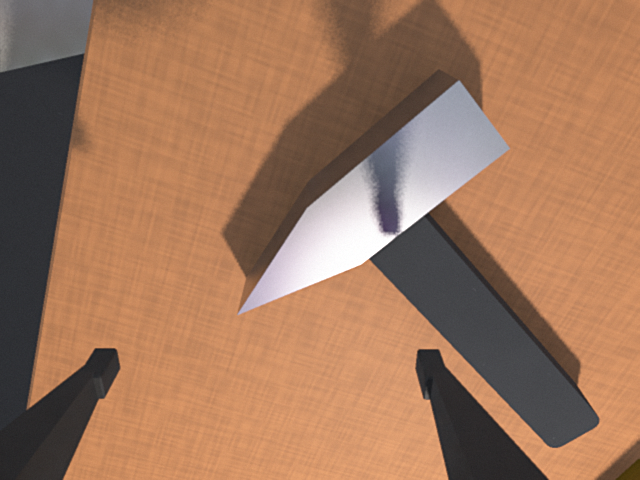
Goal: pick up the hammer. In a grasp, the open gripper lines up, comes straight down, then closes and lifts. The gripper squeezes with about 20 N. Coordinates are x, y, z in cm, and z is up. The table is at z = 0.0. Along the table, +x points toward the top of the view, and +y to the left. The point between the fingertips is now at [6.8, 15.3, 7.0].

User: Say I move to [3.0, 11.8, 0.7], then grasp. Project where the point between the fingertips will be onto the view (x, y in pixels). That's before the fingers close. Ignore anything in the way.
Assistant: [358, 339]

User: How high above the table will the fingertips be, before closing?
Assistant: 0.7 cm

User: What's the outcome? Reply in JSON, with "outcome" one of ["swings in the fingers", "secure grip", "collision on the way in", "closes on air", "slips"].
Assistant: {"outcome": "collision on the way in"}
